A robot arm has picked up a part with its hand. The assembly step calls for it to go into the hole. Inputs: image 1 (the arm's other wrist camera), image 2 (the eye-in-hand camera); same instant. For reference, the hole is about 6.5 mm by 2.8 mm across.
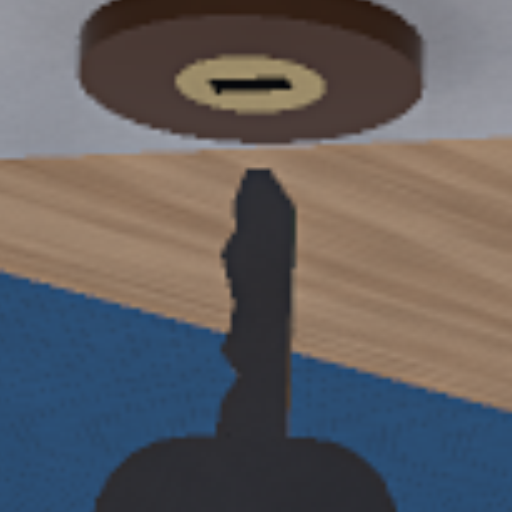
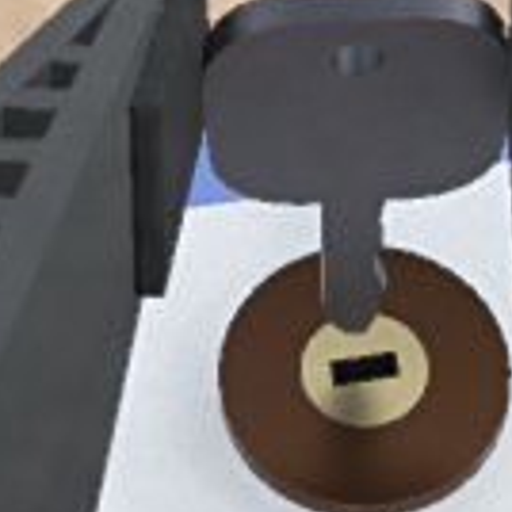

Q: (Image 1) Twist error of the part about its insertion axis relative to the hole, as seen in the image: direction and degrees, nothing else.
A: clockwise 6.3°
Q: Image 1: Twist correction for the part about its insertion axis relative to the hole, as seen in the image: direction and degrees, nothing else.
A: counterclockwise 6.3°
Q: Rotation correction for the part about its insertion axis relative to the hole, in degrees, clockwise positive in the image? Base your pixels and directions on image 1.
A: -6.3
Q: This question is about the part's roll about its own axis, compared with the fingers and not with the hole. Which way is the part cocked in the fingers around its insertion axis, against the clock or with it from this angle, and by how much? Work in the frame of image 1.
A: Against the clock, 5.9°
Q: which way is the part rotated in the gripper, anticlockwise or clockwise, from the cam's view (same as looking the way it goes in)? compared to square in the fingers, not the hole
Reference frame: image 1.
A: anticlockwise
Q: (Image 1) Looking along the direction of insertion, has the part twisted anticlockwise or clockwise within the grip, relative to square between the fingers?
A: anticlockwise
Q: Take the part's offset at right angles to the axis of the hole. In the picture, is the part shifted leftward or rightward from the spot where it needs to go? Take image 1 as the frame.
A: It's shifted rightward.
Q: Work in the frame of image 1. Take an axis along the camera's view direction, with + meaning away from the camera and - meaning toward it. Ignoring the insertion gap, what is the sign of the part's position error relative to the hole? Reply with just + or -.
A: +
